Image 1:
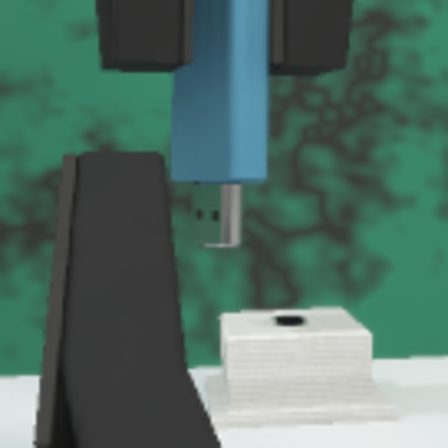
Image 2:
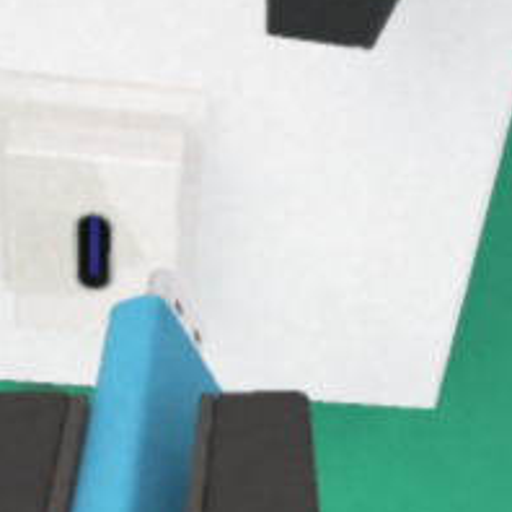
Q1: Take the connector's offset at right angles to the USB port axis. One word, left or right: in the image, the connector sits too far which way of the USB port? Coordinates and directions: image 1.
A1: left

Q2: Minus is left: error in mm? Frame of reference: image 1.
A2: -7.9 mm

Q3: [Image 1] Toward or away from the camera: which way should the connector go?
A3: Away from the camera

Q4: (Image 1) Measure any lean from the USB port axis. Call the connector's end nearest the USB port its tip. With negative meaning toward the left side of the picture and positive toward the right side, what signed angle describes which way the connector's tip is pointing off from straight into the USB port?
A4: -3°

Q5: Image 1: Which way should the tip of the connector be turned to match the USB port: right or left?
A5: Right
